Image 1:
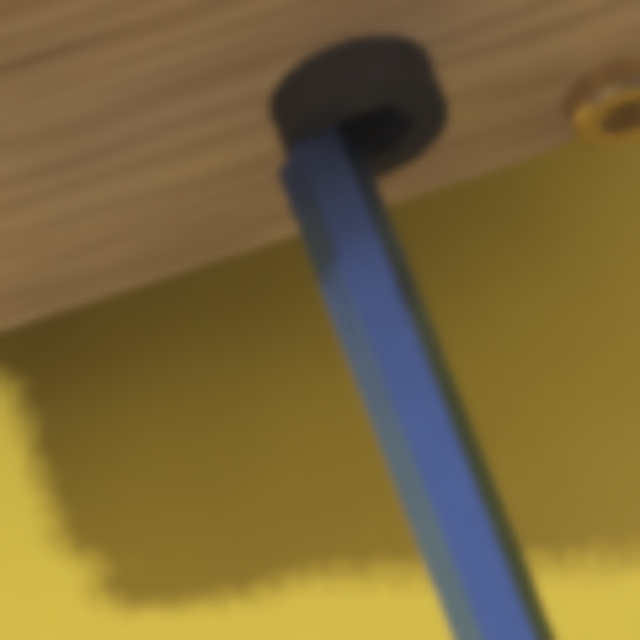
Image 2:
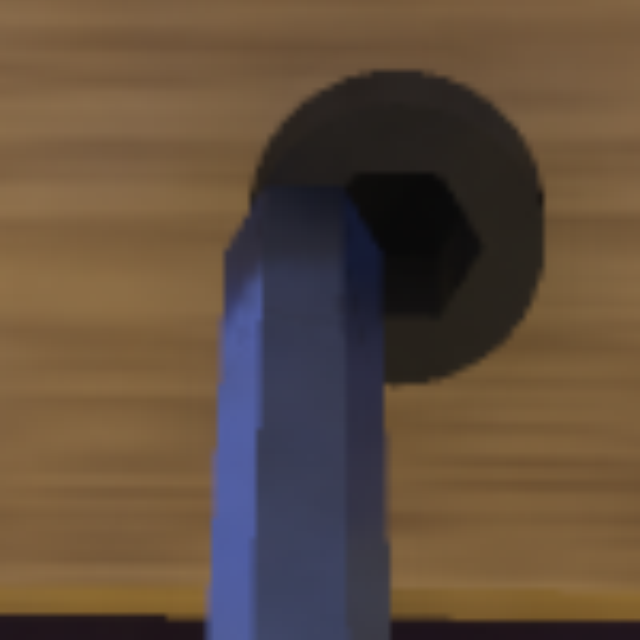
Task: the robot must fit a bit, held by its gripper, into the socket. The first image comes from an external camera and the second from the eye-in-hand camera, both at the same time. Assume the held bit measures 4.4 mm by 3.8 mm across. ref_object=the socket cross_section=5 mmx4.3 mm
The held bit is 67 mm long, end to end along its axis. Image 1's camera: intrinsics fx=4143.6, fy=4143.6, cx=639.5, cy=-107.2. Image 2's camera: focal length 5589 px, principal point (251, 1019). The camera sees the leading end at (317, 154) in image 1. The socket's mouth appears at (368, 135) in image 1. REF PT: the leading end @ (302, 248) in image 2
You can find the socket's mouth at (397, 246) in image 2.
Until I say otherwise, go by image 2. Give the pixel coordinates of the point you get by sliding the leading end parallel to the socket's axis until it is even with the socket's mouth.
(303, 246)
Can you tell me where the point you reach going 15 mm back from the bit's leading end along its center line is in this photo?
(301, 431)
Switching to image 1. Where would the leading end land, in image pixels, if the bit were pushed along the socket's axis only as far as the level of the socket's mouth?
(316, 151)
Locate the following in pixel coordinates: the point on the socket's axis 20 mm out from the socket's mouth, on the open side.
(497, 471)
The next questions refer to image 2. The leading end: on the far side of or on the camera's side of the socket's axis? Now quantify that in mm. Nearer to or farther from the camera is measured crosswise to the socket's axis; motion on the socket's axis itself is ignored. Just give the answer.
0.0 mm
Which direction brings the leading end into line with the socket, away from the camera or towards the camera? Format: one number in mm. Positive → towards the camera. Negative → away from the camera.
0.0
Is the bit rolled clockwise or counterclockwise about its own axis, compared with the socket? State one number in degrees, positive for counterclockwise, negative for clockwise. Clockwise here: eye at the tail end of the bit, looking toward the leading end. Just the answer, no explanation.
0
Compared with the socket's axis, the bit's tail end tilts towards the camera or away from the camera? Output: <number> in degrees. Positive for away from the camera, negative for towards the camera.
-1
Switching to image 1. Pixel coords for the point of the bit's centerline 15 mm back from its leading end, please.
(413, 402)
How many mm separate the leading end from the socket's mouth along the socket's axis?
0.2 mm
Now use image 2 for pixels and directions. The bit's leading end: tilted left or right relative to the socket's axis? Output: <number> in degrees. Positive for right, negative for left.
0
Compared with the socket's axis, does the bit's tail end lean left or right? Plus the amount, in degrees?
0°
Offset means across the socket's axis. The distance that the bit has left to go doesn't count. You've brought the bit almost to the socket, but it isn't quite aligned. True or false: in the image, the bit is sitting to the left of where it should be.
True
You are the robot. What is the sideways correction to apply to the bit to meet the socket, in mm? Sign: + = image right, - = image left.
+2.7 mm
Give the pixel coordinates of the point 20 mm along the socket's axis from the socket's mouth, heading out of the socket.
(400, 506)
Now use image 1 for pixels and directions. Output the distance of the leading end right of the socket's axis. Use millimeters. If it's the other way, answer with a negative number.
-2.7
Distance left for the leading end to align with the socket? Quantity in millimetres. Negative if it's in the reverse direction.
-2.7
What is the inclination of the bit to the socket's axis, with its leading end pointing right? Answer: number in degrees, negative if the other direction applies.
0
